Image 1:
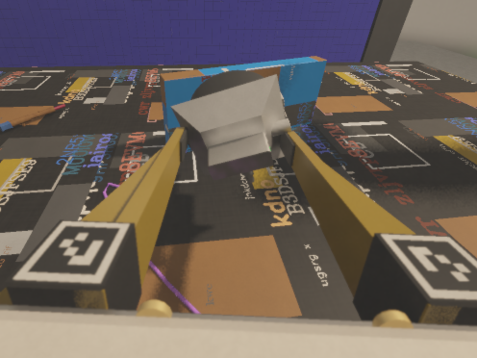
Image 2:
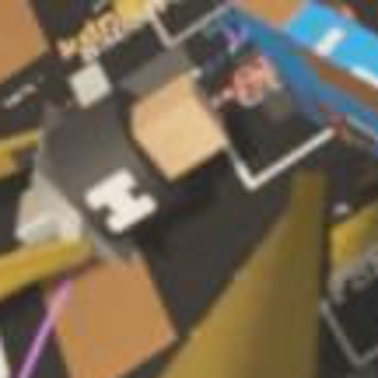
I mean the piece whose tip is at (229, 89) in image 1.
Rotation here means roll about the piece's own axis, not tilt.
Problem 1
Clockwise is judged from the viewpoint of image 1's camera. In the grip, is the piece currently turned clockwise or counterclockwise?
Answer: counterclockwise
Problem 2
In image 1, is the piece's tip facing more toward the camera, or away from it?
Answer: away
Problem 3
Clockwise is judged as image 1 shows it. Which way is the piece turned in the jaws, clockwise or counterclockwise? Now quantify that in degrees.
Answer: 19° counterclockwise
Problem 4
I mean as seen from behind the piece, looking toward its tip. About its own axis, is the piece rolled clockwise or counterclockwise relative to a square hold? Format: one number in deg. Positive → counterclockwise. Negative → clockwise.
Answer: 19
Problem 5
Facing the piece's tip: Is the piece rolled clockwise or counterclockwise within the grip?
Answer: clockwise
